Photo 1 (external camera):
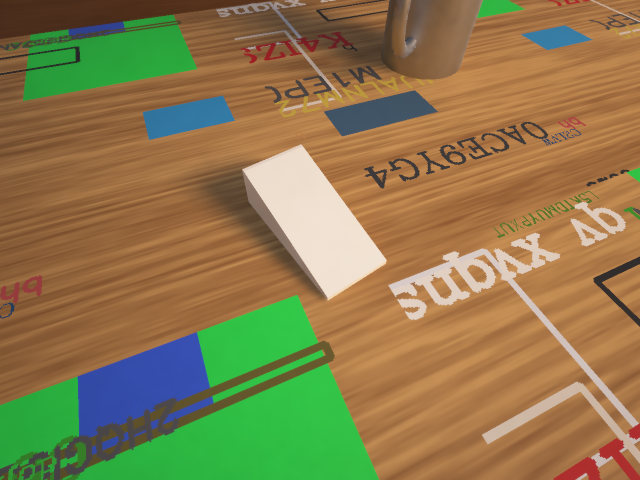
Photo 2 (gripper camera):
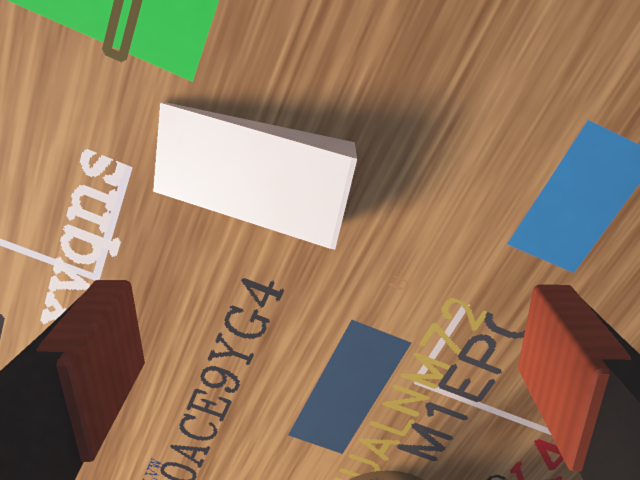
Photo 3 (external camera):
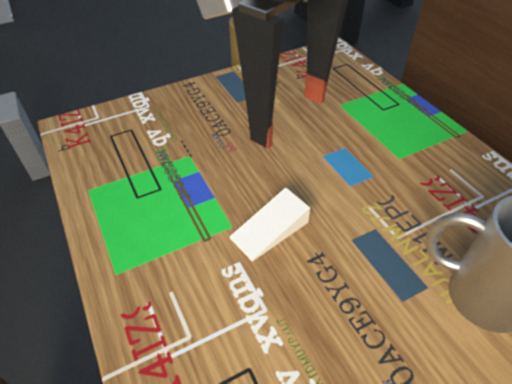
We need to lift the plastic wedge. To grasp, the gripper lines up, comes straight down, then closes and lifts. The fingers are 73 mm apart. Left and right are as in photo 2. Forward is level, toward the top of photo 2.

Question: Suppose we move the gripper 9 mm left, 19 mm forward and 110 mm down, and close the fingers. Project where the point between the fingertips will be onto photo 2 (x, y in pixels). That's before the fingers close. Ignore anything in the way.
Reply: (309, 112)

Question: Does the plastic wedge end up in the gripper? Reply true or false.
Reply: false

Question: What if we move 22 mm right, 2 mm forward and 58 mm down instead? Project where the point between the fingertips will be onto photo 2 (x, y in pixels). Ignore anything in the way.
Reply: (408, 209)
